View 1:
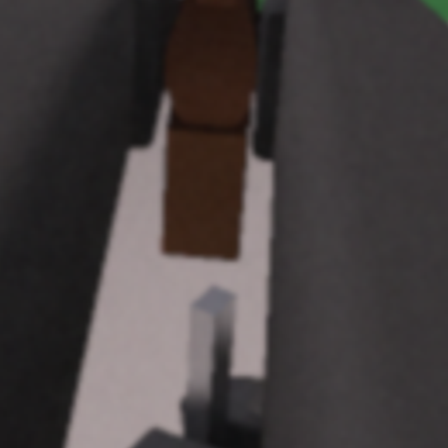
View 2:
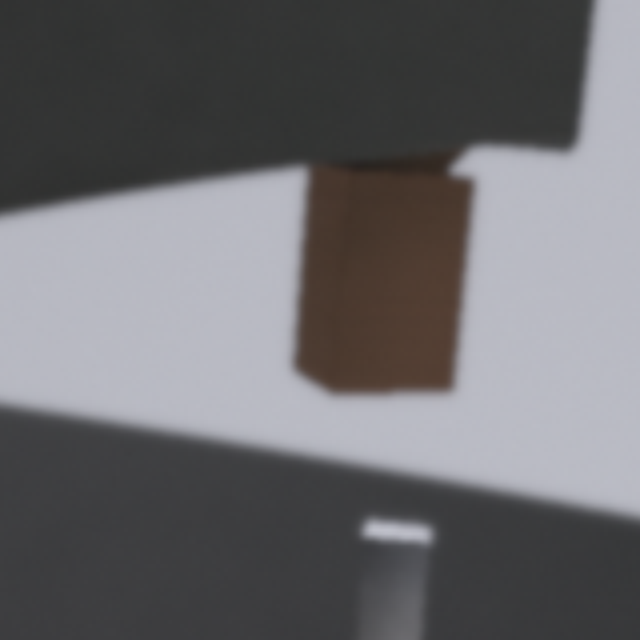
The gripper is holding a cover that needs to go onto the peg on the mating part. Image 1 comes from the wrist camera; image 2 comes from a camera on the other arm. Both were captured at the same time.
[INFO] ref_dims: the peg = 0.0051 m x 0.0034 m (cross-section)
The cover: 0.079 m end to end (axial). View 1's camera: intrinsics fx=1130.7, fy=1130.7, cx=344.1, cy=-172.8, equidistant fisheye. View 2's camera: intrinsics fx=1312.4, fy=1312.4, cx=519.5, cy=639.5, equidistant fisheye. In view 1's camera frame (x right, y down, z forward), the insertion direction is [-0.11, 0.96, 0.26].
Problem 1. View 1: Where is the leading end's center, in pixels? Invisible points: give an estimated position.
(203, 233)
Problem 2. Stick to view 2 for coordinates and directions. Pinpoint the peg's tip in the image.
(397, 531)
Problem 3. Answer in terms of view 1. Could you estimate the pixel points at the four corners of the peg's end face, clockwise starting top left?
(190, 305), (213, 284), (237, 294), (214, 316)
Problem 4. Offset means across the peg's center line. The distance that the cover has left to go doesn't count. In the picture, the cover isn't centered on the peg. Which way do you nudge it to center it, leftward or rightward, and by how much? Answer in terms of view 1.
Rightward, 1.7 mm
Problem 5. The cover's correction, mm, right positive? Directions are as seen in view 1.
1.7 mm
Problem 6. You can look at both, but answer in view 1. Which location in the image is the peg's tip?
(213, 300)
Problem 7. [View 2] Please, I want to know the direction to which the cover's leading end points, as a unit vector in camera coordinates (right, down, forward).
[-0.11, 0.91, 0.39]
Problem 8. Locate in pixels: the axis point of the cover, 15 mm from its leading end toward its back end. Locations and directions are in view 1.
(210, 120)
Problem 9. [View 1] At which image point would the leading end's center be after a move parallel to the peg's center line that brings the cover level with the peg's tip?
(198, 311)
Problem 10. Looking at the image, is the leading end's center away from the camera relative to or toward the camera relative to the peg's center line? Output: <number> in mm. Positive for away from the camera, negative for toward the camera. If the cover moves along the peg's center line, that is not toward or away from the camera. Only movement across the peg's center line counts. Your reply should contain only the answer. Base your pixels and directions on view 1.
-2.4
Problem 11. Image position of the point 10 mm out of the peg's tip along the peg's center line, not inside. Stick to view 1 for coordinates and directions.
(218, 234)
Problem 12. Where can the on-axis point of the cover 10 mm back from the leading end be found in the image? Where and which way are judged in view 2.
(383, 254)
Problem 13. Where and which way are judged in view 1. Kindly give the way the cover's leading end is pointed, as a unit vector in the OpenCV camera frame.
[-0.11, 0.96, 0.26]
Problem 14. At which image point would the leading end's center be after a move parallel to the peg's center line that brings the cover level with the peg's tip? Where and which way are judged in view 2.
(361, 527)
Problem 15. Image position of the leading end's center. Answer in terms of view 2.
(372, 382)
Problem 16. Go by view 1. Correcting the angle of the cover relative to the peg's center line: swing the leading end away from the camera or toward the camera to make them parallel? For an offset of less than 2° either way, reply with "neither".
neither
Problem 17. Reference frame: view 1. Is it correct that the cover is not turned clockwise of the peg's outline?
Yes
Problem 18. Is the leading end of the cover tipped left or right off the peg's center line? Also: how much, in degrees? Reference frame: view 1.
0°
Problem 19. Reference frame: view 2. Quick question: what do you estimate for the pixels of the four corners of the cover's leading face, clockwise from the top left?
(289, 372), (408, 369), (457, 394), (331, 398)
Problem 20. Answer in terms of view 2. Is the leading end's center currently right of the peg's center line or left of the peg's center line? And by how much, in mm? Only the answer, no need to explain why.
2.9 mm left
